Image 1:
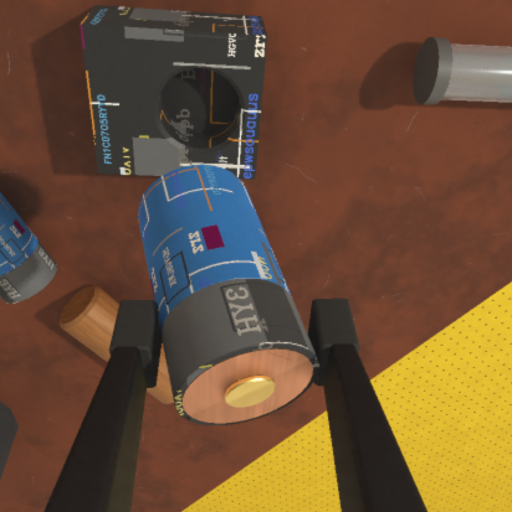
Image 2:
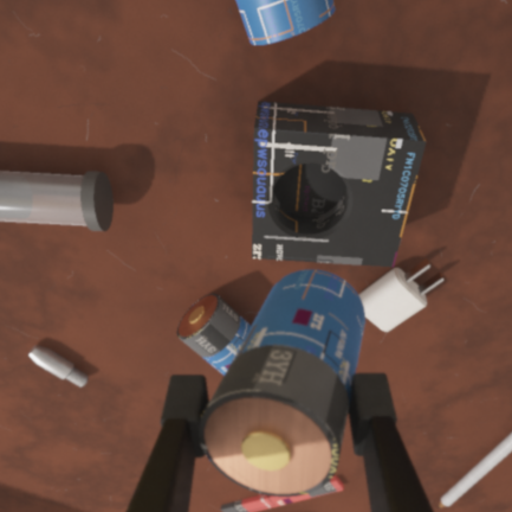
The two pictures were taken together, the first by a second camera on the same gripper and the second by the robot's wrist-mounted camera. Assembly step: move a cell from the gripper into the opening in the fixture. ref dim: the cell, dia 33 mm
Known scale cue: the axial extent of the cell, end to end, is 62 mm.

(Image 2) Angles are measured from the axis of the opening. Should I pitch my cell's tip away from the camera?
No.
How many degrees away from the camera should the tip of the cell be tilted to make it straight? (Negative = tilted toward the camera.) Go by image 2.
-11°
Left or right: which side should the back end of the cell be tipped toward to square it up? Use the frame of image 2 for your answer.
Right
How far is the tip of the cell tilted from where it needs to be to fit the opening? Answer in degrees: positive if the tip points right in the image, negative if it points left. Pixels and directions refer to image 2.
+12°
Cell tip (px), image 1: [194, 209]
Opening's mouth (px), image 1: [199, 111]
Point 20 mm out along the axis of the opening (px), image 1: [198, 132]
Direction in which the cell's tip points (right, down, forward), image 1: [-0.27, -0.72, 0.64]
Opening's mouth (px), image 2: [310, 202]
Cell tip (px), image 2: [315, 315]
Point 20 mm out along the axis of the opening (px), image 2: [311, 226]
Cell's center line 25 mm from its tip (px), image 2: [299, 358]
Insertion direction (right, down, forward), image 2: [0.00, -0.70, 0.72]
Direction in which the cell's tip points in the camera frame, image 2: [0.21, -0.55, 0.81]
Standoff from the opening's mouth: 75.6 mm
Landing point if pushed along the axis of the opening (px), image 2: [309, 202]
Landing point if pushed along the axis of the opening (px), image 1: [200, 112]
